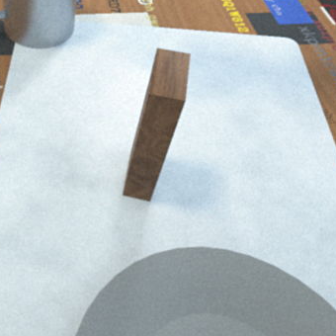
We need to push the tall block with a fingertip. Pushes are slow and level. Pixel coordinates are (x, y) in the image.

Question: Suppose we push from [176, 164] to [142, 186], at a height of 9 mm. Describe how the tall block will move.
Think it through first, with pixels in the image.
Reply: In the image, it goes mostly left.
The center of mass is at [153, 131]. Projected to the push's height, it's at [141, 169].
The push's line passes below the center of mass.
Pushing left, below the center of mass, turns it clockwise.
Answer: It slides, and turns clockwise by about 20° (seen from above).
